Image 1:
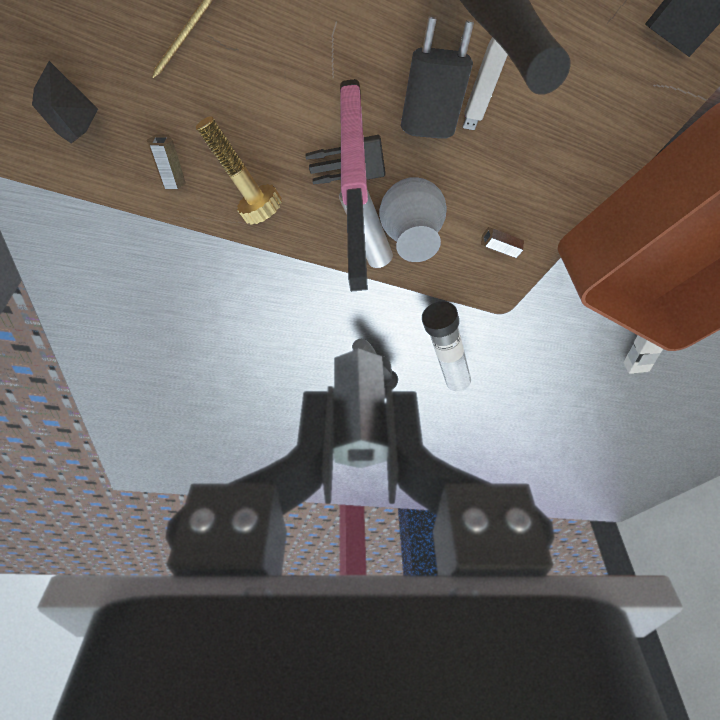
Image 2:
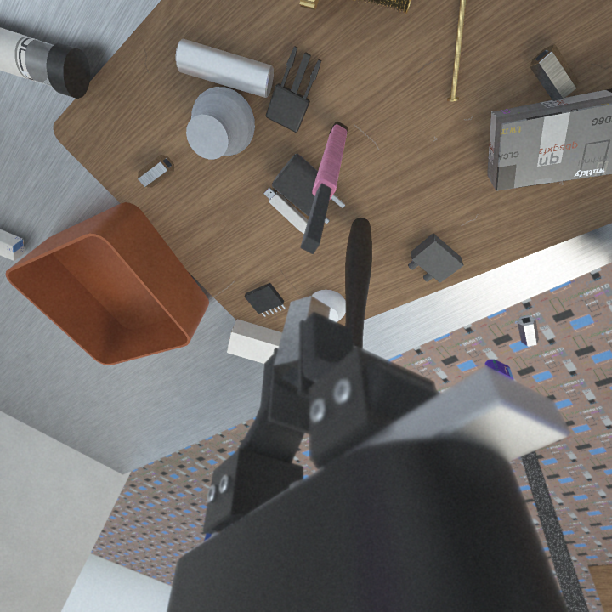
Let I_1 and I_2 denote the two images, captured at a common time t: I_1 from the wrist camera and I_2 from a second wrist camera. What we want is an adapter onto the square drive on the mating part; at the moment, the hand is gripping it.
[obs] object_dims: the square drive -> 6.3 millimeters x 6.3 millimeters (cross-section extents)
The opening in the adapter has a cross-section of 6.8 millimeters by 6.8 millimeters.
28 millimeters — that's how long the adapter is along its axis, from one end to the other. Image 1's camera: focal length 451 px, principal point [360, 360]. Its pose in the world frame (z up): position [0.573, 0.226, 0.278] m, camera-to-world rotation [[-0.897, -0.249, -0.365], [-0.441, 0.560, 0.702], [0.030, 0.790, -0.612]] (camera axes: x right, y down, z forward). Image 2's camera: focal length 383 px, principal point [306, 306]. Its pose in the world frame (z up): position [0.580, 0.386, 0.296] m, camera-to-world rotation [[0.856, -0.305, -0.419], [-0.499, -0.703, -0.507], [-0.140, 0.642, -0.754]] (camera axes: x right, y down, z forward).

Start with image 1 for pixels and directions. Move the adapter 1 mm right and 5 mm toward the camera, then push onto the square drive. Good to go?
Not yet. That move goes the wrong way. Roll the adapter 7 degrees counterclockwise, as seen from its rear end. Shift the adapter 1 mm right and 5 mm away from the camera. Then push it straight on.

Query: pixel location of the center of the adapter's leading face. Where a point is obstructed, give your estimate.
[357, 364]

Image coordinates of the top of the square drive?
[358, 284]

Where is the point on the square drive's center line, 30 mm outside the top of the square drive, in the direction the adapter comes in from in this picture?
[360, 351]

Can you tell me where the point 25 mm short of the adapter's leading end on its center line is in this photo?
[360, 443]

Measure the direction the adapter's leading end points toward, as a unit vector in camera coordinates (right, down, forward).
[-0.03, -0.79, 0.61]

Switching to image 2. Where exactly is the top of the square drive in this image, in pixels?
[310, 245]

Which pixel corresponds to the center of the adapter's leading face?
[309, 312]

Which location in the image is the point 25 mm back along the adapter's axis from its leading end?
[298, 369]

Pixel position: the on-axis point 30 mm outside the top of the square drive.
[298, 289]

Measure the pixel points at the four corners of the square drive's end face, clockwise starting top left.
[306, 236], [320, 243], [313, 254], [299, 247]

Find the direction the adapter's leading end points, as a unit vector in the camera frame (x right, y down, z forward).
[0.14, -0.64, 0.75]

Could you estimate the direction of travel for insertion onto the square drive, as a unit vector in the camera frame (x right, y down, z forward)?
[0.14, -0.64, 0.75]

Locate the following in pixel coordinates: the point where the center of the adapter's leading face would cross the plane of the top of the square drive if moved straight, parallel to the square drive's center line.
[322, 250]

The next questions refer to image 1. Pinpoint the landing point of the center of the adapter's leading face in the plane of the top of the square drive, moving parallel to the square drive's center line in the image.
[354, 272]
